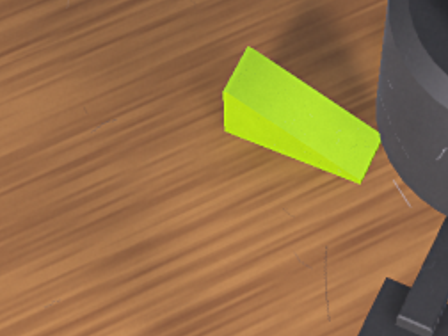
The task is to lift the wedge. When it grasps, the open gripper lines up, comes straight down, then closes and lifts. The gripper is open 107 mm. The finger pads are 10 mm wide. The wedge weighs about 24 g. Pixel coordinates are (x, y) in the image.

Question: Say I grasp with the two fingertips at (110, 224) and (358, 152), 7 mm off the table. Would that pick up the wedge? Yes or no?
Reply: No
